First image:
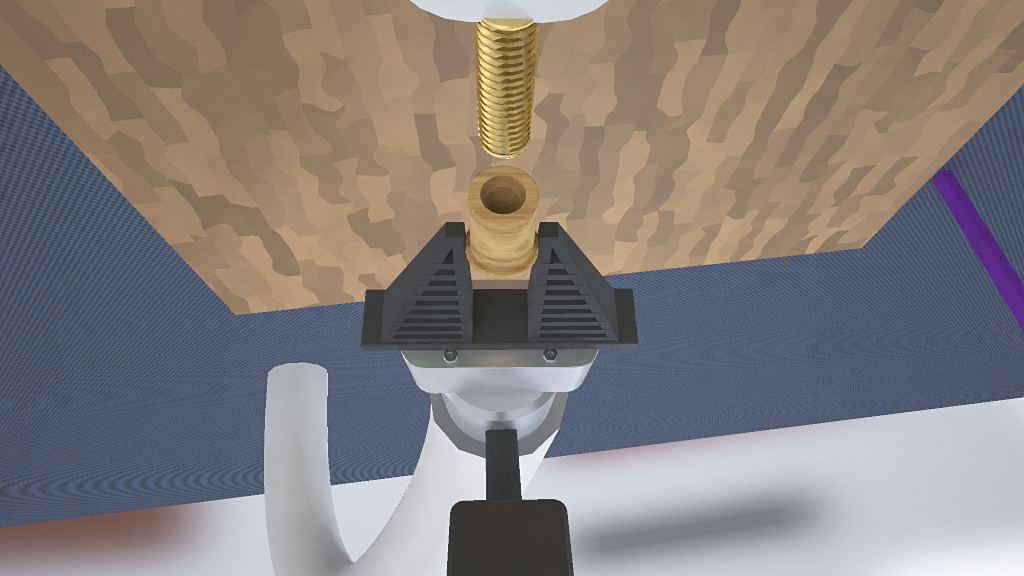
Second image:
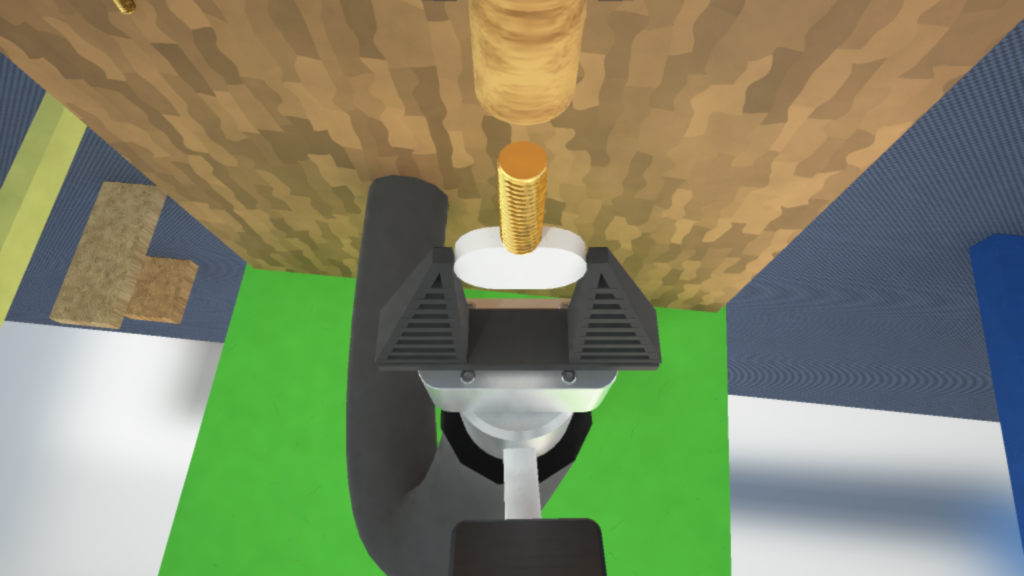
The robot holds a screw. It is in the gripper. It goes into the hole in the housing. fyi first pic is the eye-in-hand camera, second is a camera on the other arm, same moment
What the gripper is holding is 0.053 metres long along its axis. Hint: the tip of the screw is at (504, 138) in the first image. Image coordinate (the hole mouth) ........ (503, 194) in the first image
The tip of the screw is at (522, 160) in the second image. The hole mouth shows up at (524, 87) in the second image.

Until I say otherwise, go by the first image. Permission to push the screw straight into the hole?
Yes. It's lined up and straight, so guide it straight in.
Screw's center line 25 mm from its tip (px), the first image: (506, 32)
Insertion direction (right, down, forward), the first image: [-0.03, 0.41, 0.91]
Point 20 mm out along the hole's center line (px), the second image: (522, 163)
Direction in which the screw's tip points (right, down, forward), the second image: [0.00, -0.42, -0.91]
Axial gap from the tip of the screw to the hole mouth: 19 mm
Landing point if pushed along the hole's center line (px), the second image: (524, 87)
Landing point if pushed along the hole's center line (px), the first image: (503, 194)
